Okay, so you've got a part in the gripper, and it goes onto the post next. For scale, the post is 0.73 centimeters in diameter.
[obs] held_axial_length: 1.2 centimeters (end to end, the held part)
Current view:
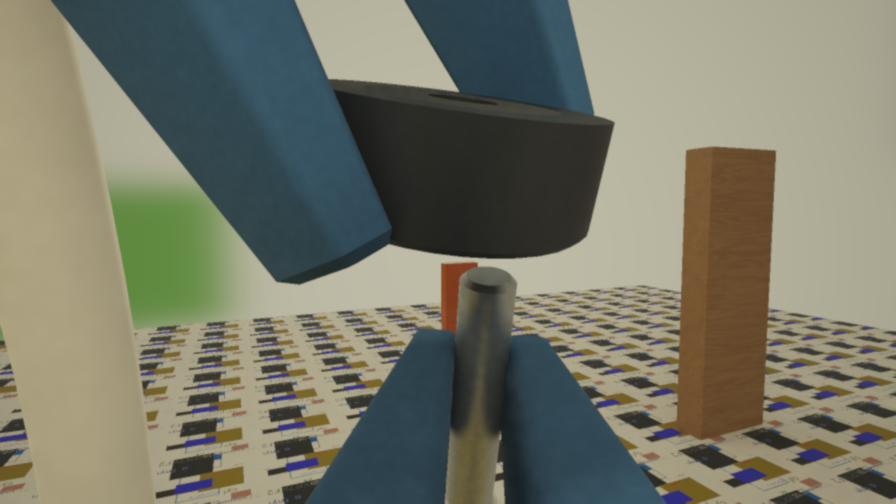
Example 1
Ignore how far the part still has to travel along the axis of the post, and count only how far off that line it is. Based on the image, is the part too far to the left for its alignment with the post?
Yes
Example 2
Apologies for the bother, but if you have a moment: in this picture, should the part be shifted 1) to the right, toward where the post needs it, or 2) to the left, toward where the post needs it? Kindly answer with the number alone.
1
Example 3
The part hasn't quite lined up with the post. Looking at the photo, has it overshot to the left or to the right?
It has overshot to the left.
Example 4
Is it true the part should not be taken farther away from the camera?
No
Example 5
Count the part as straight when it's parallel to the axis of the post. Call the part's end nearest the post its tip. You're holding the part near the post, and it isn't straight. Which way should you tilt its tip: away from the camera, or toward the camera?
away
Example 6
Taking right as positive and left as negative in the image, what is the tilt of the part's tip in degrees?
-4.4°
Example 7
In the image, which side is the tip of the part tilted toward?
Left
